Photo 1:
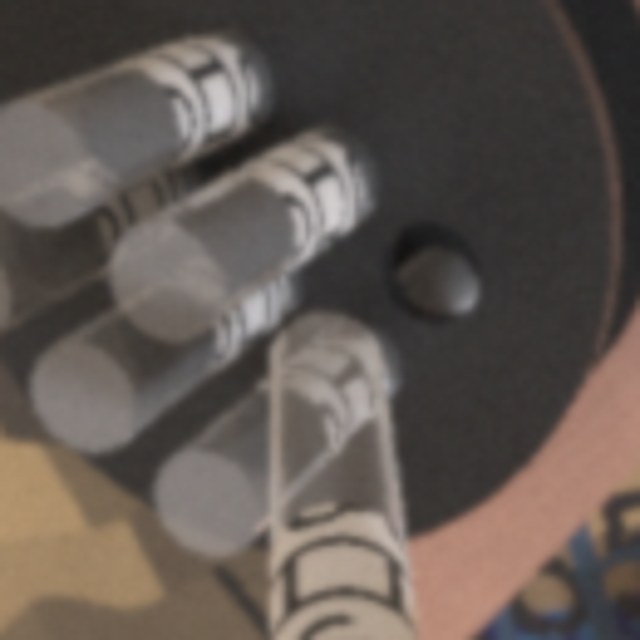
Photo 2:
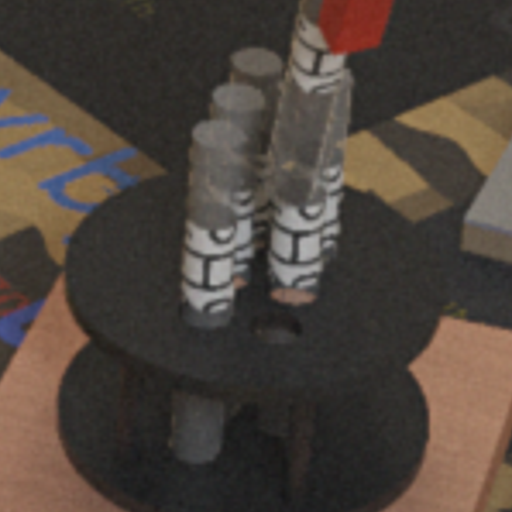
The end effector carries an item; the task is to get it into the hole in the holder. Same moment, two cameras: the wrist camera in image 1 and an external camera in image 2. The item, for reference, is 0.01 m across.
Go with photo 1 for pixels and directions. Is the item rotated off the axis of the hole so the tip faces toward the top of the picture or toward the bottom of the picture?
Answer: Up
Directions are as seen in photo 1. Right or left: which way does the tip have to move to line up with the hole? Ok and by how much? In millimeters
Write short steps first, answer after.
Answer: Tip at (326, 361), hole at (430, 273)
Gap along the axis ≈ 32.3 mm
Pushed straight in, it lands at (429, 270)
Its miss has a component of 1.0 px left
Scale that way ≈ 9.11 px/mm
Offset = 1.0 / 9.11 = 0.1 mm
Final answer: 0.1 mm right
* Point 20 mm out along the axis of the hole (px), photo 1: (370, 326)
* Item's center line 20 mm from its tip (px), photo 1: (332, 460)
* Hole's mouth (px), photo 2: (274, 326)
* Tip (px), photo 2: (288, 188)
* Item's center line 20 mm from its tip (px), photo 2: (301, 126)
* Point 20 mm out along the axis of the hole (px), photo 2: (282, 242)
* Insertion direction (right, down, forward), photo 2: [-0.07, 0.87, 0.48]
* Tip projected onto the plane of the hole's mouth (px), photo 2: (276, 326)
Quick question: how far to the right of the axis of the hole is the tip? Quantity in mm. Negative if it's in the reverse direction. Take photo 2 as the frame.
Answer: 0.2
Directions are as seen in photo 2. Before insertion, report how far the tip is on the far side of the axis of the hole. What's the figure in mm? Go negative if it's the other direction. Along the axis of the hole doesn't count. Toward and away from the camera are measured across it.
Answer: 0.2
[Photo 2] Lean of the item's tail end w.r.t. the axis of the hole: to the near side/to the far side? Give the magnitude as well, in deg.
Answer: 21 degrees to the near side
